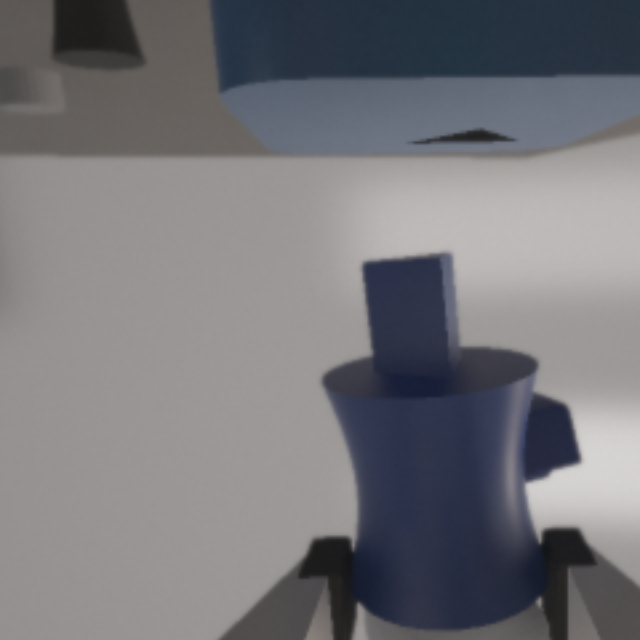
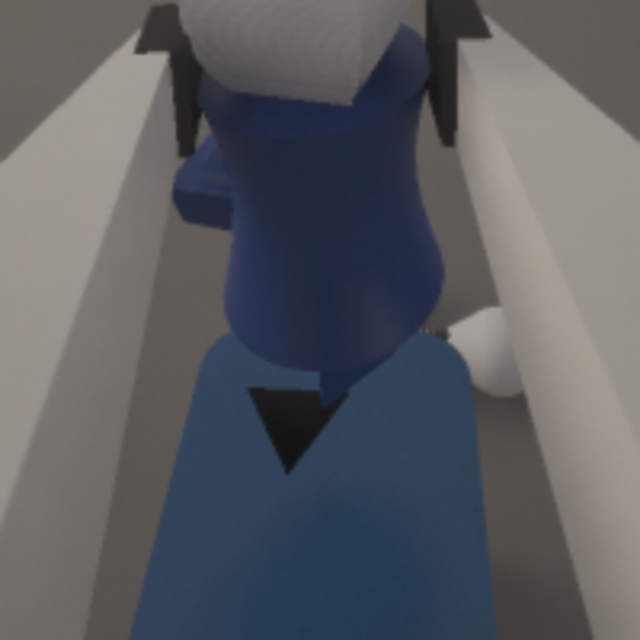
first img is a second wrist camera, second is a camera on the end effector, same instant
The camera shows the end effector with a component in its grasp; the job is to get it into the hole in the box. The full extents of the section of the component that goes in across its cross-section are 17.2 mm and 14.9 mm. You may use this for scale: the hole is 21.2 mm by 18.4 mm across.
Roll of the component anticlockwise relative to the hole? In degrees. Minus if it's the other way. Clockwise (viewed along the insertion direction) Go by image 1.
-16
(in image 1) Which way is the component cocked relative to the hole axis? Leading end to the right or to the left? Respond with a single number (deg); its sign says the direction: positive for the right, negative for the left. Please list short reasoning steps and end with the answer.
Leading end at (418,256)
50 mm back along its center line: (444,526)
If it were straight, that would be at (430,530)
The difference has a component of 13.3 px to the right
At about 5.31 px/mm, that's 13.3 / 5.31 = 2.5 mm
Its rear end leans asin(2.5 / 50) = 3° that way, so its leading end points to the left
Final answer: -3
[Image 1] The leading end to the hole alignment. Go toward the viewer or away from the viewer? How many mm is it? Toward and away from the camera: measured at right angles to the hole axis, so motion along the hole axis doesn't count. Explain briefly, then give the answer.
Image 1: leading end at (418,256), hole at (468,138)
Image 2: leading end at (342,364), hole at (294,416)
Let g be the gap along the axis, d the offset away from image 1's camera, and s the offset to the right in image 1
s ≈ -9.3 mm
In image 1 it looks 18.3 mm out along the axis: 0.99 g + 0.11 d = 18.3
In image 2 it looks 7.1 mm out along the axis: 0.66 g + 0.75 d + 0.03 s = 7.1
Solving: g = 19.3 mm, d = -7.1 mm
Final answer: 7.1 mm away
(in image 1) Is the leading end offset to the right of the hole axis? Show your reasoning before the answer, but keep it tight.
Leading end at (418,256), hole at (468,138)
Gap along the axis ≈ 19.2 mm
Pushed straight in, it lands at (412,134)
Its miss has a component of 56.0 px to the left
Scale that way ≈ 5.99 px/mm
Offset = 56.0 / 5.99 = 9.3 mm
Final answer: no
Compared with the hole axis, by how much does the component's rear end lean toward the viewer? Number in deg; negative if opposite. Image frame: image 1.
-2
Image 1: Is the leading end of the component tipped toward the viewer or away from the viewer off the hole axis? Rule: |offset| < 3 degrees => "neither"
neither
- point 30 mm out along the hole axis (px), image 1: (473,313)
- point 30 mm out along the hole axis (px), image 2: (288,288)
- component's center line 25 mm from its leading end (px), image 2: (331,246)
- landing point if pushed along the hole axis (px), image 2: (345,447)
